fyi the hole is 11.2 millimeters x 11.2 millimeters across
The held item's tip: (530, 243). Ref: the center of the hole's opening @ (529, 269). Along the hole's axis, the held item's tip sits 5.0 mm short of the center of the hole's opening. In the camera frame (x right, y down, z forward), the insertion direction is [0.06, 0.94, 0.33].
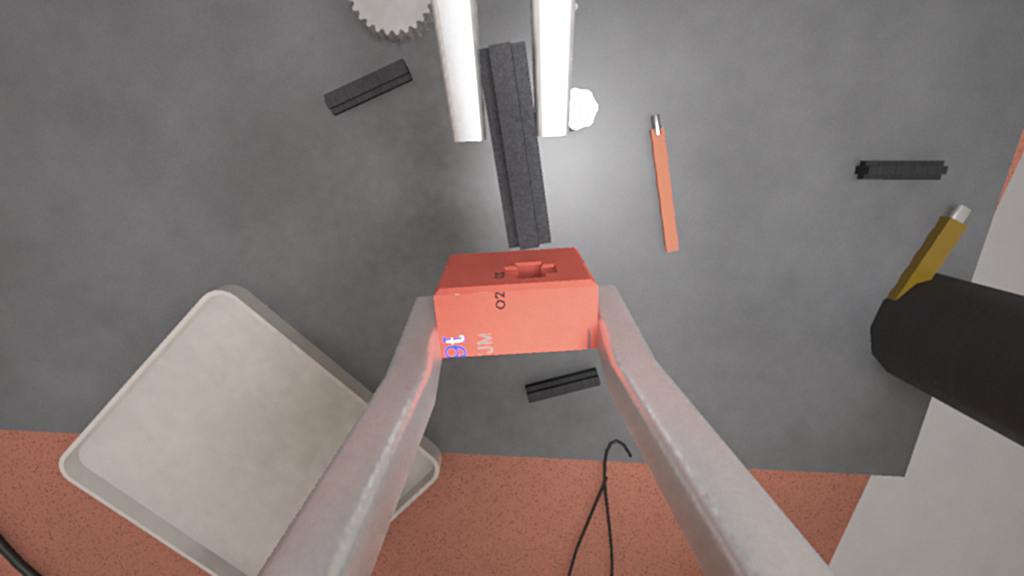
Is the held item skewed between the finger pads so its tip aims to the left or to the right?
right

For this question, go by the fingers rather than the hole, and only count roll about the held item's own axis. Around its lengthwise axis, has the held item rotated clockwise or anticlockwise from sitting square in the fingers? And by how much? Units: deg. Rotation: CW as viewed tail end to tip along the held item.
5° clockwise

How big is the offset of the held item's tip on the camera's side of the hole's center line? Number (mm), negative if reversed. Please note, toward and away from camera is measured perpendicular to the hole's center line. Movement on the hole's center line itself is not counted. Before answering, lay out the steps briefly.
Tip at (530, 243), hole at (529, 269)
Gap along the axis ≈ 5.0 mm
Pushed straight in, it lands at (531, 263)
Its miss has a component of 6.3 px further from the camera
Scale that way ≈ 1.22 px/mm
Offset = 6.3 / 1.22 = 5.2 mm
So: -5.2

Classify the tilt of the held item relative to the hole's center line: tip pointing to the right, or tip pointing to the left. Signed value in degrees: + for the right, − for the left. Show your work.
Tip at (530, 243)
30 mm back along its center line: (510, 112)
If it were straight, that would be at (523, 111)
The difference has a component of 12.9 px to the left
At about 4.53 px/mm, that's 12.9 / 4.53 = 2.8 mm
Its tail end leans asin(2.8 / 30) = 5° that way, so its tip points to the right
So: 5

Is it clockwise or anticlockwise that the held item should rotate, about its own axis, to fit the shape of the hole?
anticlockwise
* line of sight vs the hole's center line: 73°
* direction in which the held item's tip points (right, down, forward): [0.15, 0.93, 0.33]
